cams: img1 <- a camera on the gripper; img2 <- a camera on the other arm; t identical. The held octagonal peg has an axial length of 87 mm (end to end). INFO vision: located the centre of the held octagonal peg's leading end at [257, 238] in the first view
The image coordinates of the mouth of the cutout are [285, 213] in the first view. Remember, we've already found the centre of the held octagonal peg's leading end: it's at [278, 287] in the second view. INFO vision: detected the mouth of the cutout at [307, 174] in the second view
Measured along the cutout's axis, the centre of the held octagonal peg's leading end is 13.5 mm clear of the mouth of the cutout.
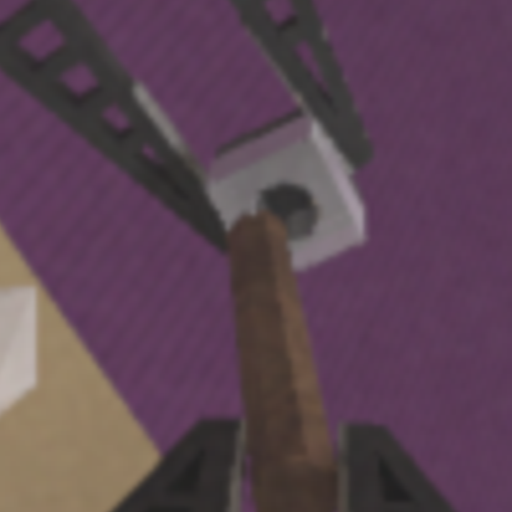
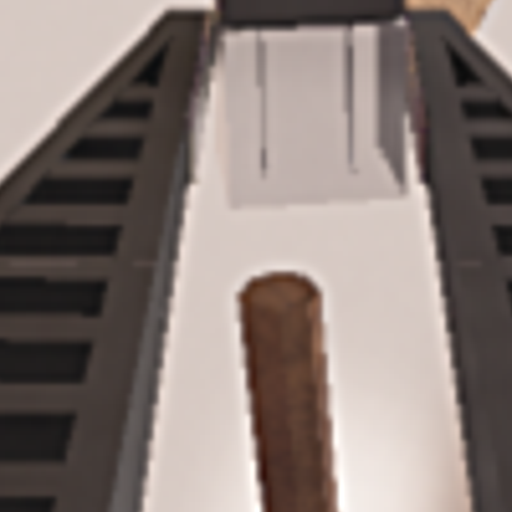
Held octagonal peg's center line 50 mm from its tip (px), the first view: [276, 360]
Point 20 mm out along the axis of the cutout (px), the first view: [281, 247]
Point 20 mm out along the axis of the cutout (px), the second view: [309, 330]
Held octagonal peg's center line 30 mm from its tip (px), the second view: [298, 493]
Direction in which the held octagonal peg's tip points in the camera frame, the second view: [-0.08, -0.94, -0.33]
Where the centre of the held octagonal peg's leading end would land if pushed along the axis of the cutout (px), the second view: [275, 180]
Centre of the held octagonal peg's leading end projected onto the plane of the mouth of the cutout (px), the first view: [260, 215]
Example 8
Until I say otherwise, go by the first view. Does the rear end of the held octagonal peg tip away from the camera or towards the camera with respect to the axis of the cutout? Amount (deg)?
Away, 1.1 deg
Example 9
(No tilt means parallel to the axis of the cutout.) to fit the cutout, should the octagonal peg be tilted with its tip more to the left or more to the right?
right
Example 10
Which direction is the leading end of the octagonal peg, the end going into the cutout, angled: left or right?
left
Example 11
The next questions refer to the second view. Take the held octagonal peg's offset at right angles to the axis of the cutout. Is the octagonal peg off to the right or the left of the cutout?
It's off to the left.
